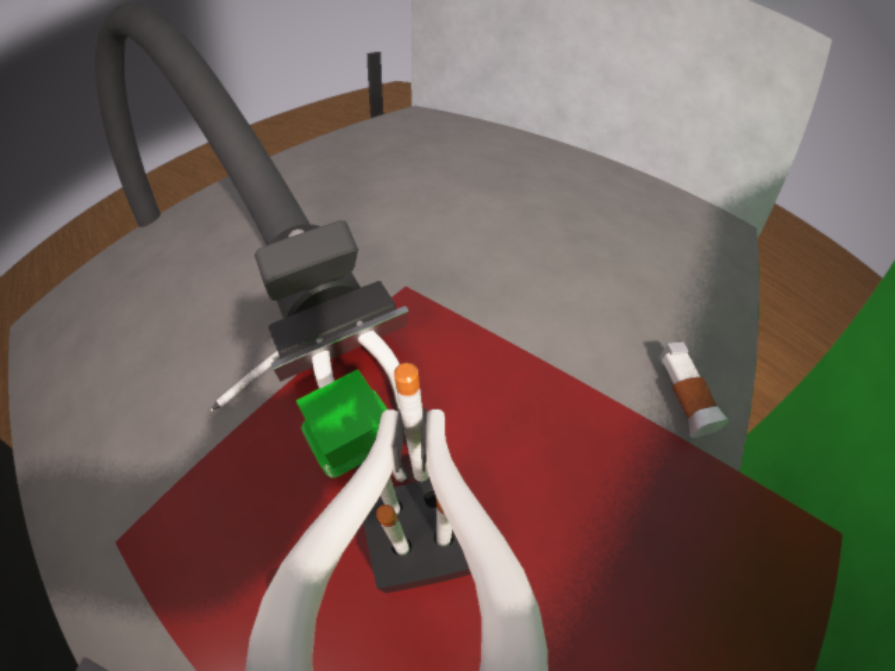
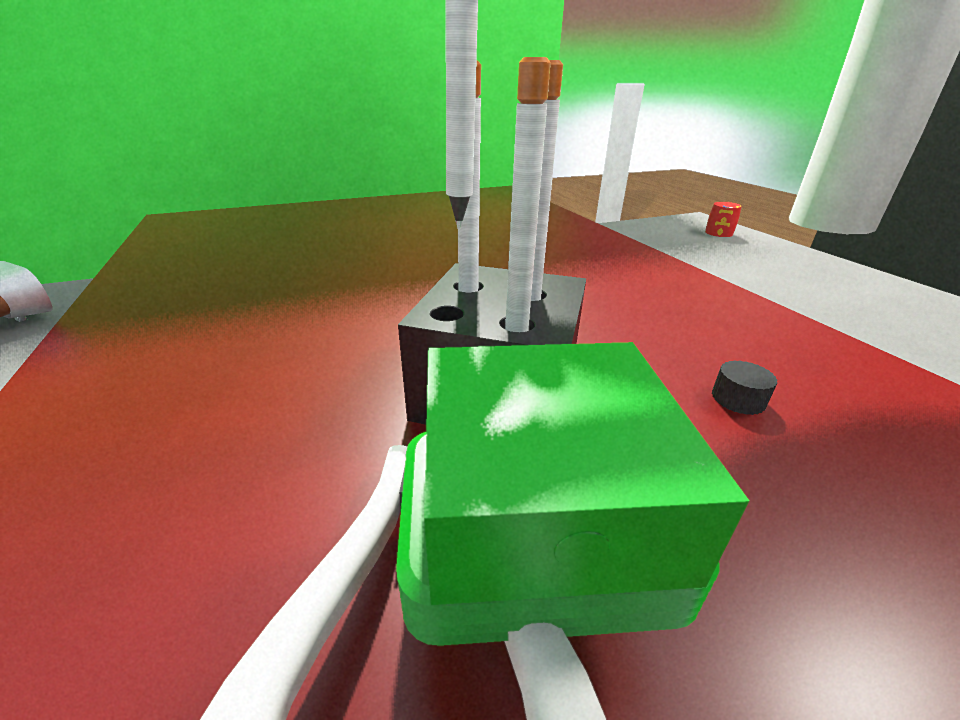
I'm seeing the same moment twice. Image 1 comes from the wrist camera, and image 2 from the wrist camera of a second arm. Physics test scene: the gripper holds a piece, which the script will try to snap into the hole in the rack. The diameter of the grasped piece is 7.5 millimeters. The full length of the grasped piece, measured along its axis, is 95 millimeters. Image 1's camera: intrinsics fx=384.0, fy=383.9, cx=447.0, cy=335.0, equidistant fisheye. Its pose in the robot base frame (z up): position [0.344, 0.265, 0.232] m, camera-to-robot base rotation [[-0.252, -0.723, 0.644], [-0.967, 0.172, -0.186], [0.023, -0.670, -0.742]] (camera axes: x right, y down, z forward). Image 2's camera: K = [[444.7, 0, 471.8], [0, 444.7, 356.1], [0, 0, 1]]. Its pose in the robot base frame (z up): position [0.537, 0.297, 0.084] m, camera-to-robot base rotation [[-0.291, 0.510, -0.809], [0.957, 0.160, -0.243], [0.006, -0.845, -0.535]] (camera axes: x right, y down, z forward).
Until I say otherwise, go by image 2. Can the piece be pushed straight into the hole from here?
Not yet. Move the piece 4.2 mm left and 3.1 mm to the far side. Then guide it straight in.

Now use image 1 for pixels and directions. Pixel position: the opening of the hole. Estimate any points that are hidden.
x=433, y=498

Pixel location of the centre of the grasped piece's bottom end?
x=422, y=481

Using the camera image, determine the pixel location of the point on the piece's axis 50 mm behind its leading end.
x=415, y=437

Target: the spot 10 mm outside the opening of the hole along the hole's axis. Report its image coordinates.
x=433, y=493

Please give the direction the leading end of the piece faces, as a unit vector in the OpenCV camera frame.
[0.00, 0.67, 0.75]

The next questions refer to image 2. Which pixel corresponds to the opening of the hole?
x=447, y=313

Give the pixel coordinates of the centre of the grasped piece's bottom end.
x=459, y=228

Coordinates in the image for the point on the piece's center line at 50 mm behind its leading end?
x=461, y=14

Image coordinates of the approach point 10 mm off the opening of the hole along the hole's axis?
x=446, y=285

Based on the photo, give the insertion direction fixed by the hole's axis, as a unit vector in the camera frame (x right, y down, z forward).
[-0.01, 0.84, 0.53]

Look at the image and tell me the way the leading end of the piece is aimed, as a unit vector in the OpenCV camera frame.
[-0.03, 0.84, 0.54]

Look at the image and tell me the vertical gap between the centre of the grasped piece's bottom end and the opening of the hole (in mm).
29.3 mm

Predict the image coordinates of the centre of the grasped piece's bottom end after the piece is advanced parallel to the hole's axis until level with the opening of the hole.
x=459, y=317

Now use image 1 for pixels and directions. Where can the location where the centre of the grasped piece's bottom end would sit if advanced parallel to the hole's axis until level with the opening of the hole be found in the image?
x=424, y=498

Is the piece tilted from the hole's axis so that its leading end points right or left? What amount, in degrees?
right, 1.4°
